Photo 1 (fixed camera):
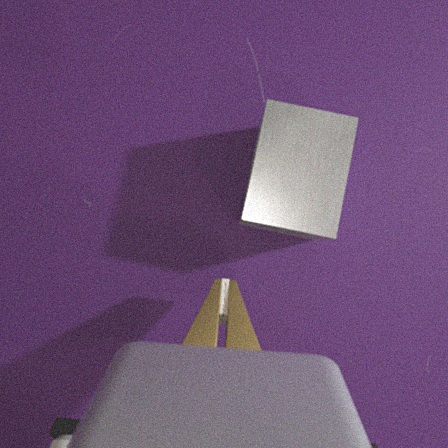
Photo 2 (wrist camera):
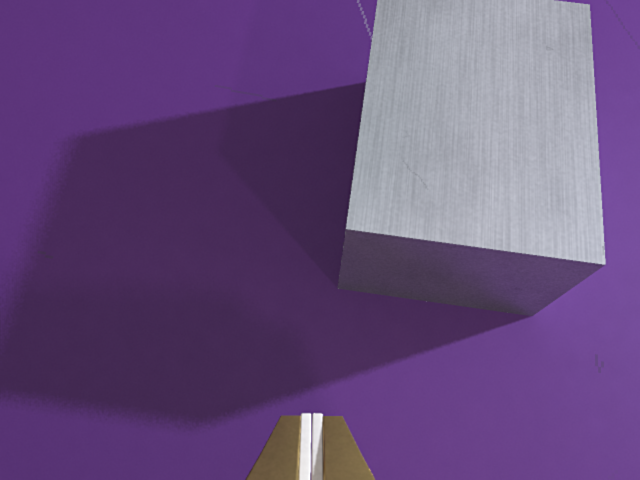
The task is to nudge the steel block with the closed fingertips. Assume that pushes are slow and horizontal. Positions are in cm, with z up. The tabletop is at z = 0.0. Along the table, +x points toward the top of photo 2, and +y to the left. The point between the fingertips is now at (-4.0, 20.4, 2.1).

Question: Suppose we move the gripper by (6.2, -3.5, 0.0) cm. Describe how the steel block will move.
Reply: It slides along with almost no turn.

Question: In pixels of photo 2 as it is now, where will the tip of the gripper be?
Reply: (452, 166)

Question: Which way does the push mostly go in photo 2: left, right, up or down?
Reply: up

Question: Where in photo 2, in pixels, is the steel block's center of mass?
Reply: (458, 152)

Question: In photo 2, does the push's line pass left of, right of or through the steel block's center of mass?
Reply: Through it

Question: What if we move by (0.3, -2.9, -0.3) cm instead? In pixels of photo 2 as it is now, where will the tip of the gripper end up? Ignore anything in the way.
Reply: (449, 419)

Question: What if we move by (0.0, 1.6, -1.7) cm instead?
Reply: (243, 437)

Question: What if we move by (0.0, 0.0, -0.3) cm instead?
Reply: (311, 432)

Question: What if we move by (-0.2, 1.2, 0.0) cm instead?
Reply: (251, 443)
